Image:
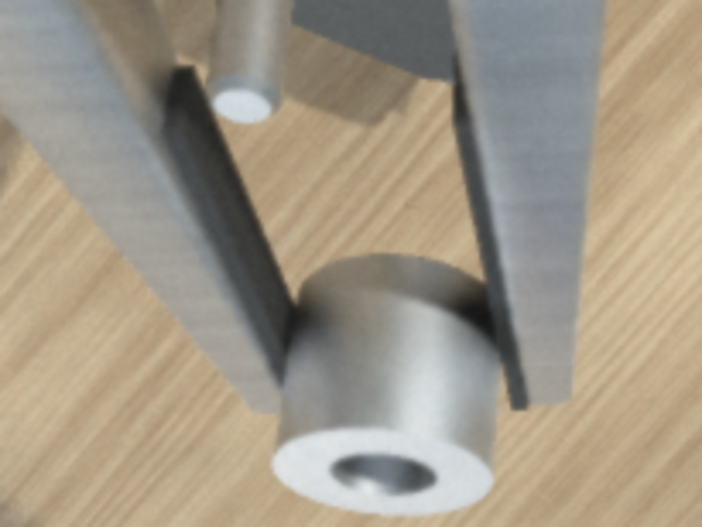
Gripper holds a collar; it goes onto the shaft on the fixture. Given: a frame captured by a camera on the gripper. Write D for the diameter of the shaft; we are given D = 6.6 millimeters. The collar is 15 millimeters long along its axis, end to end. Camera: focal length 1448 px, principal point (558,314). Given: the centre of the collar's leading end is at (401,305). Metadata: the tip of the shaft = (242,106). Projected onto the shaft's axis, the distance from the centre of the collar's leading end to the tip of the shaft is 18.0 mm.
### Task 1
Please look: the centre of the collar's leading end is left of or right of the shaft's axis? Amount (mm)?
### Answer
14.3 mm right
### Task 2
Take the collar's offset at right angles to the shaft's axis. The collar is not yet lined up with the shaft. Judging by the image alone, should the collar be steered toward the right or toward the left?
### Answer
Toward the left
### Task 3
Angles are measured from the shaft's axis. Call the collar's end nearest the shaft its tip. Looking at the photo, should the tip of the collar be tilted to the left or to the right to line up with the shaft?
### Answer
To the left.
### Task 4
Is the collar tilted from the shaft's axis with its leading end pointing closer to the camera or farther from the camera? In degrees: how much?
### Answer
1 deg farther
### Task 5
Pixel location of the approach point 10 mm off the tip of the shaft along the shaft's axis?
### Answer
(230,206)
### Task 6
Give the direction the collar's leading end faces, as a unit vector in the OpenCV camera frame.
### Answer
[0.04, -0.87, 0.49]
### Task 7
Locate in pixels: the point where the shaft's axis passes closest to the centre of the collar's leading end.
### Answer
(220,292)
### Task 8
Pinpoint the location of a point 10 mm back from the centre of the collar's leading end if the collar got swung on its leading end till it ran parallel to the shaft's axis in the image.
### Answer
(395,419)
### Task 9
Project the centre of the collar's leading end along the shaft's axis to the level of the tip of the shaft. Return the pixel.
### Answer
(410,122)
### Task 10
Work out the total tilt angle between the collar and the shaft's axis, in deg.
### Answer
3
